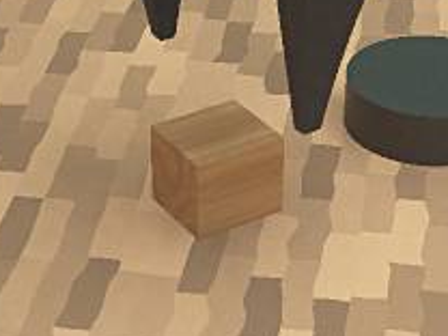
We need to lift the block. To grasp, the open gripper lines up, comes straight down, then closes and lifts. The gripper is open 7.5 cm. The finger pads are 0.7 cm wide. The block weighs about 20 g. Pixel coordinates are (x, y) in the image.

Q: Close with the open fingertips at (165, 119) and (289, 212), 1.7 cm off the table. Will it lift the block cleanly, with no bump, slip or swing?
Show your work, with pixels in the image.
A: Way in: clear.
The fingers overlap it by 1.3 cm from their tips.
Width at the pads: 3.1 cm
Once gripped, the pads press on it head-on.
Weight: about 20 g
Center of mass: (216, 168), 0.3 cm horizontally from the middle of where it's gripped
The pads can hold that.
Answer: Yes
